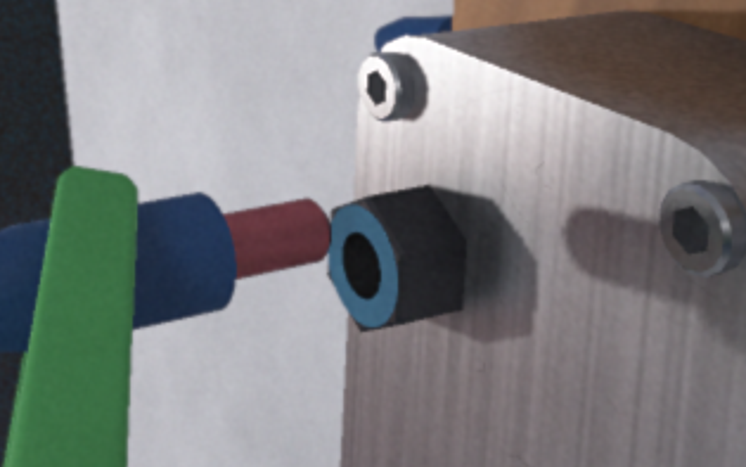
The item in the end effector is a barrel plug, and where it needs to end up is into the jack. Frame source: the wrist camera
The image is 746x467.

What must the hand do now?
Move the barrel plug 3.8 mm toward the bottom of the picture and 4.0 mm to the far side. Then push it straight in.
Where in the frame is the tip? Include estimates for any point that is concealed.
(319, 228)
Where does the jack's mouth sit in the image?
(361, 265)
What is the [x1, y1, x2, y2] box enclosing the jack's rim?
[342, 231, 381, 299]
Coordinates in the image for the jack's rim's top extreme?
(354, 231)
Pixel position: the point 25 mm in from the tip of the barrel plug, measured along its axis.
(48, 283)
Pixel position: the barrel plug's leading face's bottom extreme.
(324, 250)
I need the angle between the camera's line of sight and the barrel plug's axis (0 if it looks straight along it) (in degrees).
59 degrees
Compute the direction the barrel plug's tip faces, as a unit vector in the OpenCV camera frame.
[0.88, -0.08, 0.47]
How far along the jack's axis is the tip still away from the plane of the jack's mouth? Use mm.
6.0 mm
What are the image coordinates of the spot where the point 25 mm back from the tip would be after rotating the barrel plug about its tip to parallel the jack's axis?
(49, 281)
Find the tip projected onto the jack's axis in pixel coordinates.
(305, 277)
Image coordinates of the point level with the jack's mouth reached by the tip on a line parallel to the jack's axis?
(376, 217)
